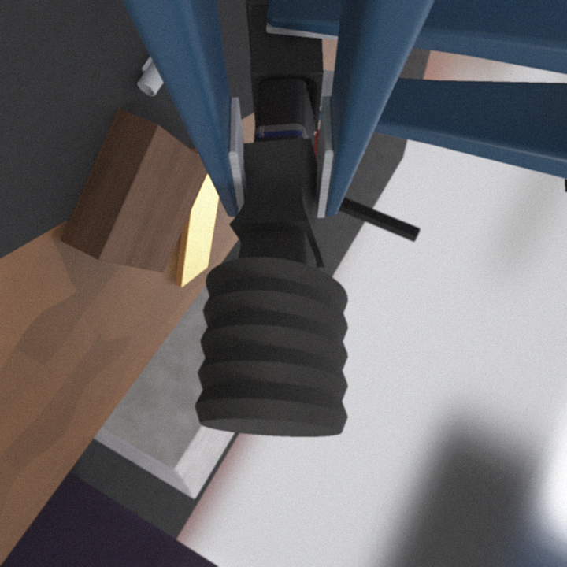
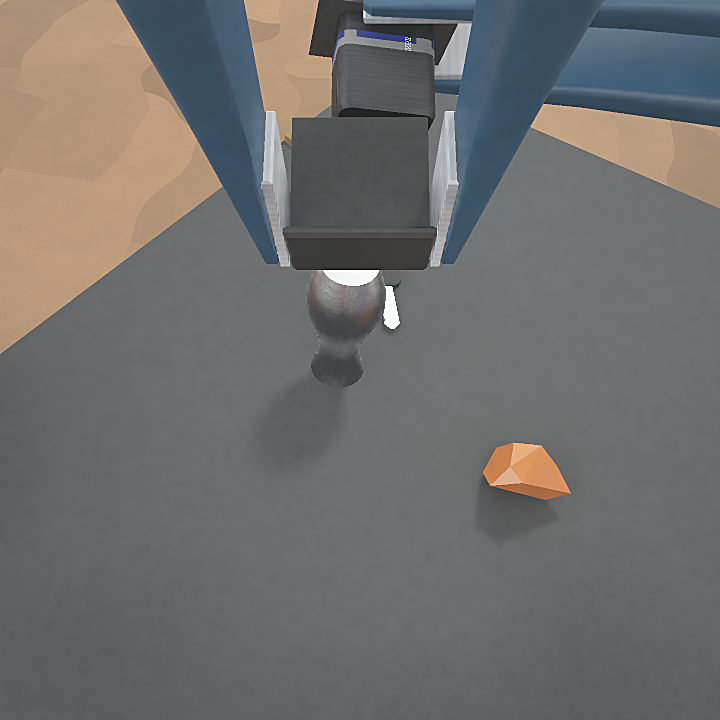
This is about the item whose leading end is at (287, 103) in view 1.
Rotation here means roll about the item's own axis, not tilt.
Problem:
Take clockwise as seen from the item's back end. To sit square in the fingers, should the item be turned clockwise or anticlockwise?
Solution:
Clockwise
